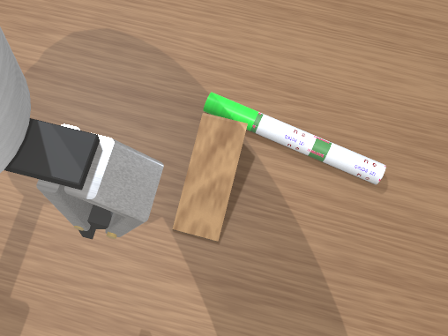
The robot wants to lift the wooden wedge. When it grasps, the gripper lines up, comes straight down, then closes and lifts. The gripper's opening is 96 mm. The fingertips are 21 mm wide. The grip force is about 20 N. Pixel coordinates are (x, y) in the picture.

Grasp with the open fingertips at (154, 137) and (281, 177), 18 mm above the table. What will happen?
It's held firmly, and lifts cleanly.
